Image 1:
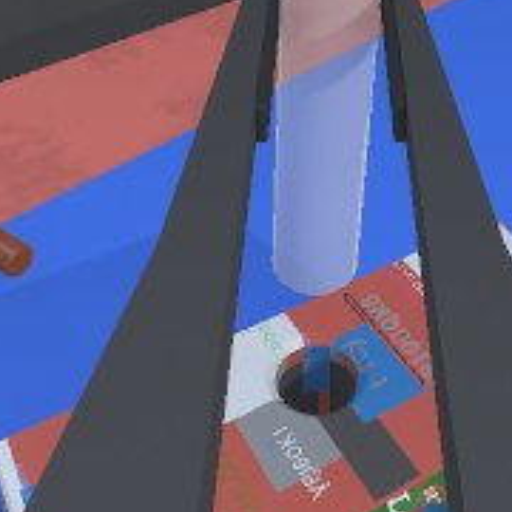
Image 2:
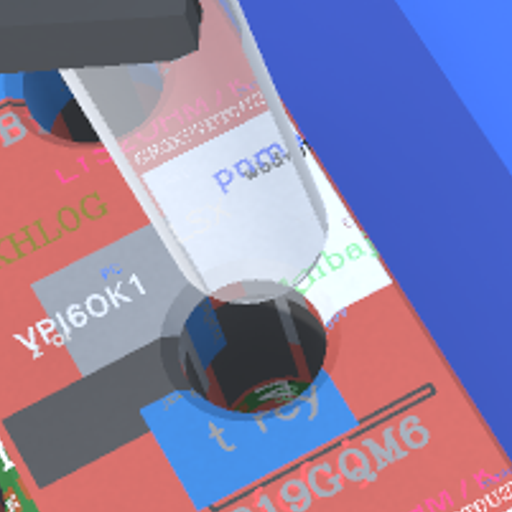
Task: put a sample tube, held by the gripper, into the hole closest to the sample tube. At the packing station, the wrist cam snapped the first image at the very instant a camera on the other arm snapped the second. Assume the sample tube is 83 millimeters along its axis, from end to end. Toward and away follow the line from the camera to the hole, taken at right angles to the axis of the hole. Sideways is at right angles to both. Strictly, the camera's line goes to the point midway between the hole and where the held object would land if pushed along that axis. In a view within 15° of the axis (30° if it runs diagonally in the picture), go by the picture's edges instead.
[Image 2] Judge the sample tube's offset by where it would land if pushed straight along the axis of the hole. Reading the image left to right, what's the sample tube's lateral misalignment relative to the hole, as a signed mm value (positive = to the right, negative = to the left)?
+3.4 mm
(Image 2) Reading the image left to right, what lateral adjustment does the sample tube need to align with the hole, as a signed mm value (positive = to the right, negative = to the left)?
-3.4 mm
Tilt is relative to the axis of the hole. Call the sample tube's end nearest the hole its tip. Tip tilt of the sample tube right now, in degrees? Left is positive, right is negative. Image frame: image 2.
-4°
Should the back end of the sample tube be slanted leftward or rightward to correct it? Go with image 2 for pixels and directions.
It should be slanted rightward.
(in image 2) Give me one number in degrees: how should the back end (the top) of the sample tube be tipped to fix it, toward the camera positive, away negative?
-2°
